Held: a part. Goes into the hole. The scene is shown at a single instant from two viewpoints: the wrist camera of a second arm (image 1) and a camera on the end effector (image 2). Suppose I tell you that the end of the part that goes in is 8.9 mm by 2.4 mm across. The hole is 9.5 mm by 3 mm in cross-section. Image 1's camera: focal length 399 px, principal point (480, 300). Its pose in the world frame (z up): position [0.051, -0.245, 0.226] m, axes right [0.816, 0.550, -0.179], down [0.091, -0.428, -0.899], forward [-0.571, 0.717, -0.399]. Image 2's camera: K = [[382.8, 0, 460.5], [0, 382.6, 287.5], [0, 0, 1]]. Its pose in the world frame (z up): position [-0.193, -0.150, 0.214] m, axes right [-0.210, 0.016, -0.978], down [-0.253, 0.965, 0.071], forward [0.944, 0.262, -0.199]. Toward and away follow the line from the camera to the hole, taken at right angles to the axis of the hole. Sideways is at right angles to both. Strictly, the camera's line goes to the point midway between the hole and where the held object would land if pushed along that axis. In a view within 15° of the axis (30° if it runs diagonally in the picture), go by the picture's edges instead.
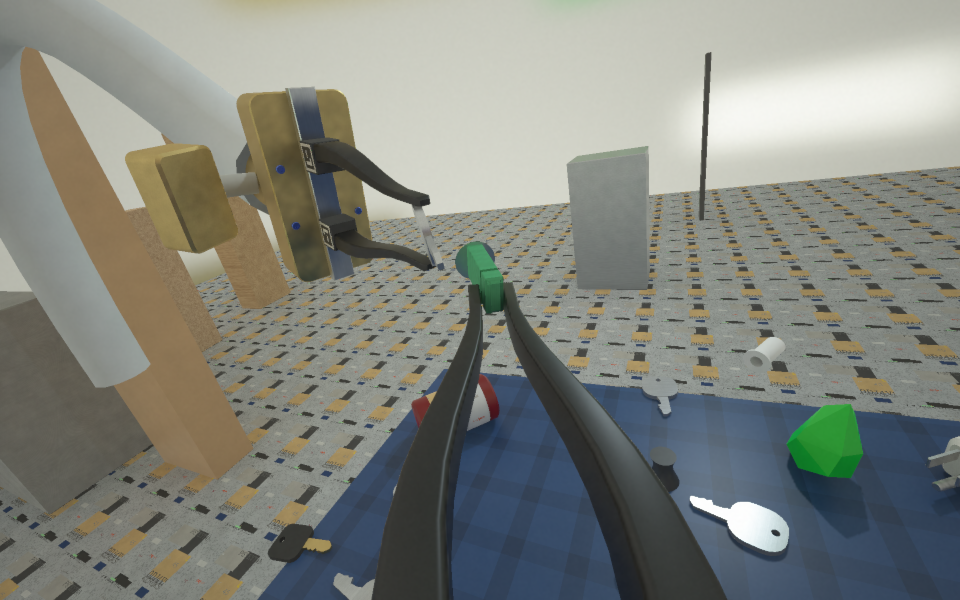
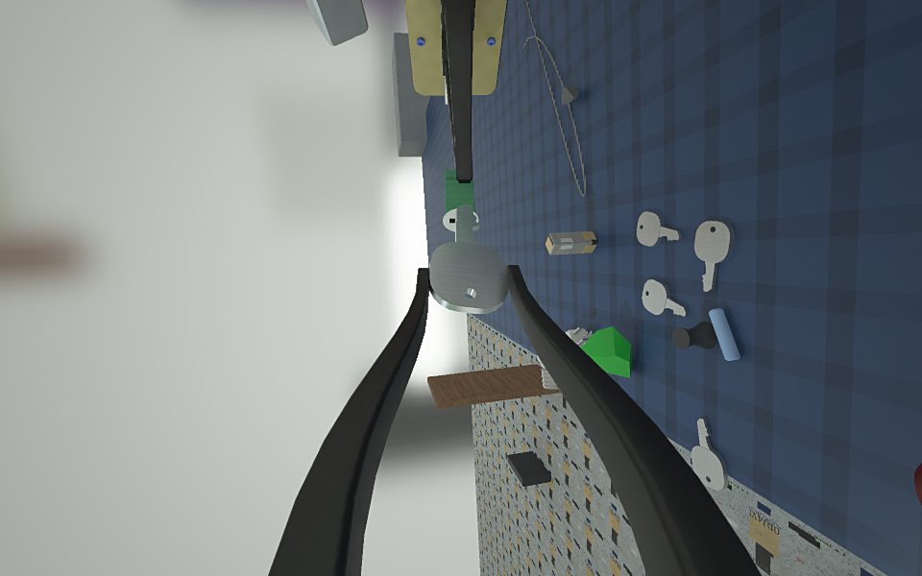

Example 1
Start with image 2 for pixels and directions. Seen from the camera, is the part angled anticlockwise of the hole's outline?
No
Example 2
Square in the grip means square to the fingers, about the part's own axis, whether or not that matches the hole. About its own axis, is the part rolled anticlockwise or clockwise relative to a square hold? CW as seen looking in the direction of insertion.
Clockwise
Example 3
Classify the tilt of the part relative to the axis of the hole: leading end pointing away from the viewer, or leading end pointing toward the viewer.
Away
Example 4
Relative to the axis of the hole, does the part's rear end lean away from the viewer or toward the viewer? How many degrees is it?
Toward, 3°
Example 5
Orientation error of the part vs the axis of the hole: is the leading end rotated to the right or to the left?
Right
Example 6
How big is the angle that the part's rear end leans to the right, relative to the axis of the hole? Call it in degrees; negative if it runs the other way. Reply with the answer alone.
-2
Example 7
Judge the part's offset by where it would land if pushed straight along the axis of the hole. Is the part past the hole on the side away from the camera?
No
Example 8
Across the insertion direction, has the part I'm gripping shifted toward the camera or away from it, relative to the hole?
It has shifted toward the camera.
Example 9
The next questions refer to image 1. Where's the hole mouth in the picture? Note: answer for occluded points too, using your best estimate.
(475, 260)
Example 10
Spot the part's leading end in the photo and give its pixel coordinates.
(440, 266)
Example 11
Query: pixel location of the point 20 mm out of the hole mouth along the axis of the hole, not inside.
(464, 241)
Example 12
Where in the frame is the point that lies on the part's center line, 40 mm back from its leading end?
(423, 228)
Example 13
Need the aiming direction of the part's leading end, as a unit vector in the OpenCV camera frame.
[0.28, 0.50, -0.82]
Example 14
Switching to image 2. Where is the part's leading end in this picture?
(467, 206)
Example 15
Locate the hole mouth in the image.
(460, 220)
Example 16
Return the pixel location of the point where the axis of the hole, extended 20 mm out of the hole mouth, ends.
(462, 259)
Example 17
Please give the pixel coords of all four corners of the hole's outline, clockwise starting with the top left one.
(449, 218), (472, 218), (471, 222), (449, 223)
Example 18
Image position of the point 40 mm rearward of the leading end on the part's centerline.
(468, 292)
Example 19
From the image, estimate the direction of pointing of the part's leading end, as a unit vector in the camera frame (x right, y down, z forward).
[0.00, -0.82, 0.57]
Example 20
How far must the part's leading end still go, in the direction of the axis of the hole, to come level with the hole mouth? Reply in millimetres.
4 mm
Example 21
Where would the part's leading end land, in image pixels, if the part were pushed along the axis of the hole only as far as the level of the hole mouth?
(466, 199)
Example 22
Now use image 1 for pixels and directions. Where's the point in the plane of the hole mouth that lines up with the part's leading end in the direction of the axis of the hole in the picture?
(442, 270)
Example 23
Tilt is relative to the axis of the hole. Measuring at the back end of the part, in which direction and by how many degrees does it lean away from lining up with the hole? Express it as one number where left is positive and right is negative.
+2°
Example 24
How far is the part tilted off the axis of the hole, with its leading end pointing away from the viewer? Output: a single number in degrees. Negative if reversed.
3
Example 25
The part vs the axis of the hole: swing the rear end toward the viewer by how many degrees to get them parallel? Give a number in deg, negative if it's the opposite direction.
-3
